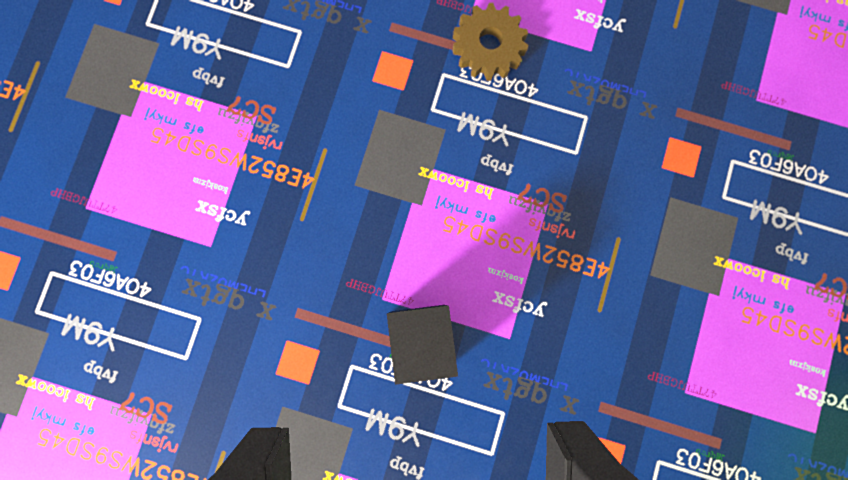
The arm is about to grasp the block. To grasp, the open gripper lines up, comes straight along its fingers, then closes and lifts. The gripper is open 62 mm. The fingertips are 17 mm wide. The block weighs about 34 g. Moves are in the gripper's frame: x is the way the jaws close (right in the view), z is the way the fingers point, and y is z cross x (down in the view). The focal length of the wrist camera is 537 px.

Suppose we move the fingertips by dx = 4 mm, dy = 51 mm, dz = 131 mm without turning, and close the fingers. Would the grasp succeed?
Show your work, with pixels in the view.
Open fingertips: (363, 408) and (488, 406)
Their height above the table: 8 mm
Way in: clear.
Between the pads: nothing. They close 9 mm to the side of it.
Answer: No.
